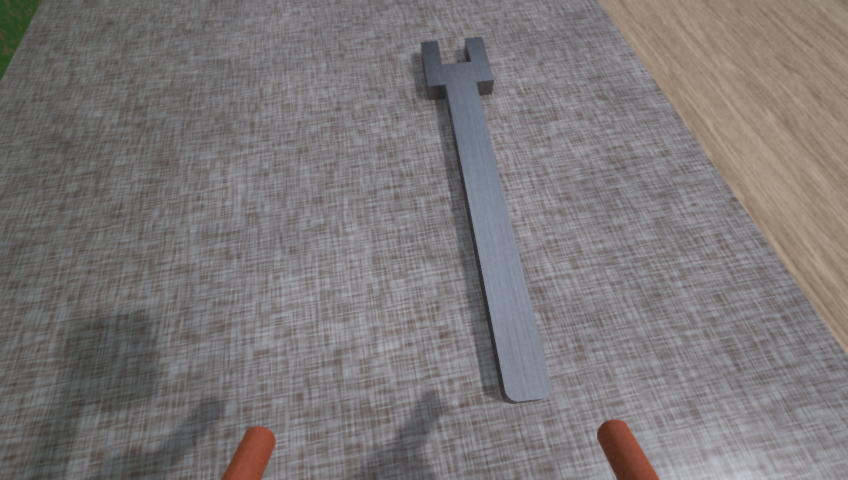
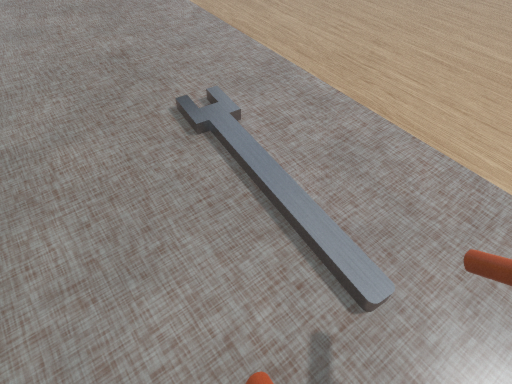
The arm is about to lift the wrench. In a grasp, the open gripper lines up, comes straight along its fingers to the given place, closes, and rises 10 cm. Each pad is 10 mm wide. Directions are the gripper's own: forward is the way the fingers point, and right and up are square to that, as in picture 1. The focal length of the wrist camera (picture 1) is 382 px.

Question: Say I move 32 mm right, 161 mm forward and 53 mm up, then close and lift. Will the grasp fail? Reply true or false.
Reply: false

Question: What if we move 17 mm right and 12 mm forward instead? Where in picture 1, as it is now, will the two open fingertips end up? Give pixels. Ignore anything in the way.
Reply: (339, 406) and (633, 400)

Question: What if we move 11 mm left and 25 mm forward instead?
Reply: (272, 379) and (538, 373)

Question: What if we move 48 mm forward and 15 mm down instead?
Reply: (322, 368) and (545, 363)
